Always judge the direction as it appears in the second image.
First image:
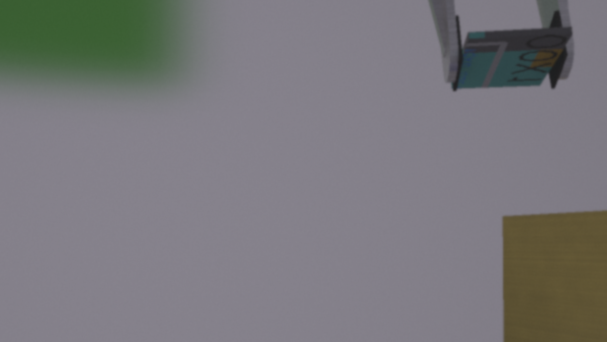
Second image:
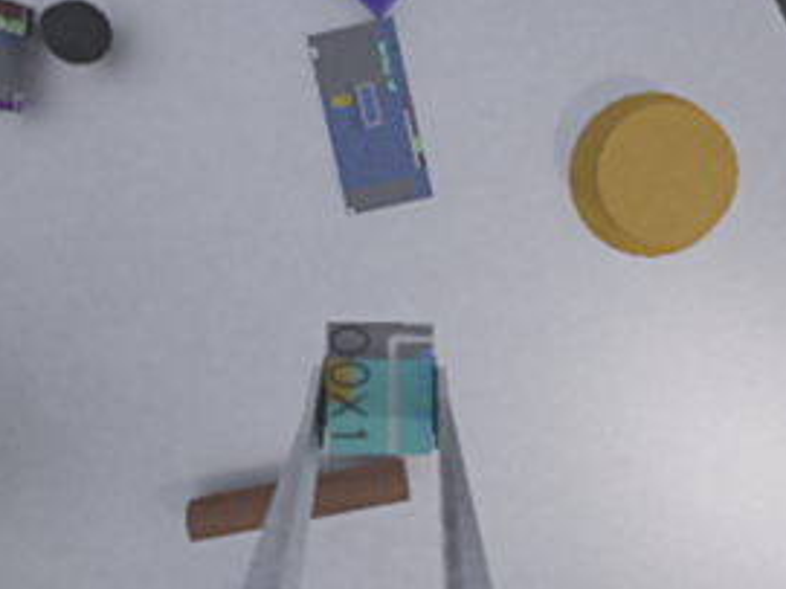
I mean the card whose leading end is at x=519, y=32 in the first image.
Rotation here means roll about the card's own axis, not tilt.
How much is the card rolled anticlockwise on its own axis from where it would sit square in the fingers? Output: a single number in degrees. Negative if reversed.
0
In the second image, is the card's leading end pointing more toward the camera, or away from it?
Toward
